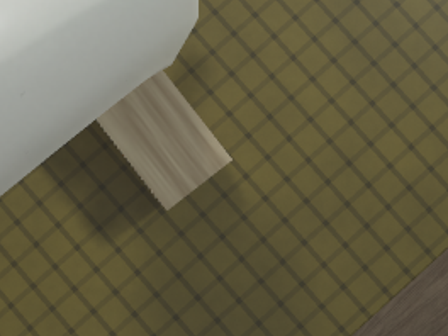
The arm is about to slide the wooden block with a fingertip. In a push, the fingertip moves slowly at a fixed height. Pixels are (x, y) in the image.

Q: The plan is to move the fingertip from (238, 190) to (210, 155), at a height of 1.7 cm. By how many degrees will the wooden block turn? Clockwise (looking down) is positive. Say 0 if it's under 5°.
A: -16
